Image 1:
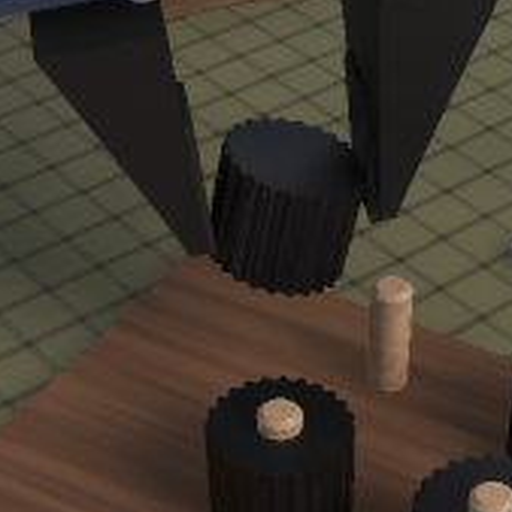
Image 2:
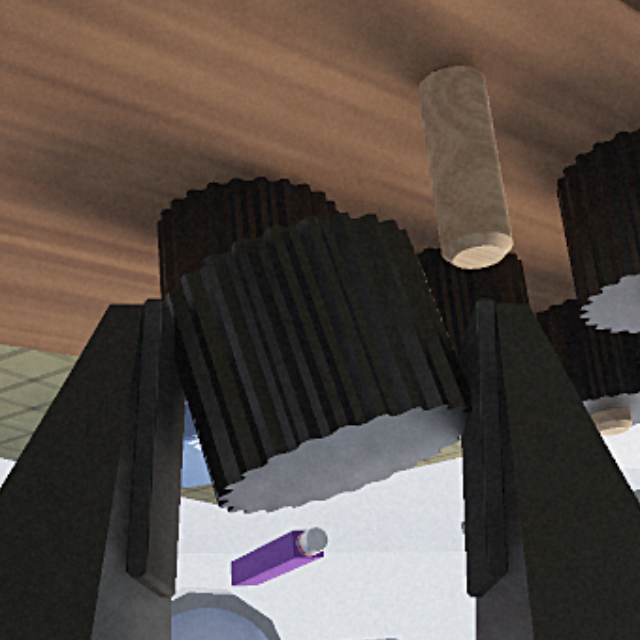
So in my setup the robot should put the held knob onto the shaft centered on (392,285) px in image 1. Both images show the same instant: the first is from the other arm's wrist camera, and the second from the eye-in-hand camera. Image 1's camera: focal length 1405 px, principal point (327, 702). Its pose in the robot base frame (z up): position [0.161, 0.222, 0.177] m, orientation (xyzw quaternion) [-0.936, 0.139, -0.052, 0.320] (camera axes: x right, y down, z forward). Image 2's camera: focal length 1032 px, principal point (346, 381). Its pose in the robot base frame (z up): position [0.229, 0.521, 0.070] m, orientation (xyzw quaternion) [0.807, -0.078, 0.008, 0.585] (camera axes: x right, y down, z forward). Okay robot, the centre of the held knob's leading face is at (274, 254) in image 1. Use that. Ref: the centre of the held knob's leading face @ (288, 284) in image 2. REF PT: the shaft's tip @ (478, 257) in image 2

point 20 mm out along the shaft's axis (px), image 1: (397, 183)
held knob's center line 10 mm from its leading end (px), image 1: (286, 203)
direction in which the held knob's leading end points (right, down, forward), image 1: [-0.23, 0.63, 0.74]
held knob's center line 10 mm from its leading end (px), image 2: (320, 376)
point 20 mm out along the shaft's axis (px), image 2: (508, 441)
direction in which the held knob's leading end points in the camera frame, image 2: [-0.32, -0.90, 0.30]
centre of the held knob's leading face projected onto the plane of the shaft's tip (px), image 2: (284, 246)
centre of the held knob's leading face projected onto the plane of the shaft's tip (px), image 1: (275, 273)
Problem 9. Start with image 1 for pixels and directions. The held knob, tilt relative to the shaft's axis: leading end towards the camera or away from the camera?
towards
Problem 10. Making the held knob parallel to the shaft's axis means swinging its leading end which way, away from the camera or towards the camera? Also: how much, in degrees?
2° away
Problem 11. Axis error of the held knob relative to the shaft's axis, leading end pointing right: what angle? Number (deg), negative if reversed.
-12
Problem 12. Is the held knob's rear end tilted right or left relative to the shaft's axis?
right
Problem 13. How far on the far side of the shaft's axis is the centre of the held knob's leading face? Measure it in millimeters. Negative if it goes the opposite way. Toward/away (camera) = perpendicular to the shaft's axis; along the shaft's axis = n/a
3.0
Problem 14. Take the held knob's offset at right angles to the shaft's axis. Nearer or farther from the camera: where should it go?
nearer
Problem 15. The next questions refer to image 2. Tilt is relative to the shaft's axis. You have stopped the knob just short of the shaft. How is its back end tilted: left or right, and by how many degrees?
Right, 13°
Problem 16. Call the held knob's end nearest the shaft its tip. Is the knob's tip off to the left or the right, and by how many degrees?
The left, 13°
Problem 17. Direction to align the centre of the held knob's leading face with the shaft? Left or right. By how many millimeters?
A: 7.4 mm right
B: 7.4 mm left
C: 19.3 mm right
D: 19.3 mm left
C
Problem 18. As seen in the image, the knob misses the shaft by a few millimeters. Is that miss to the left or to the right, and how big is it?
To the left, 19.3 mm
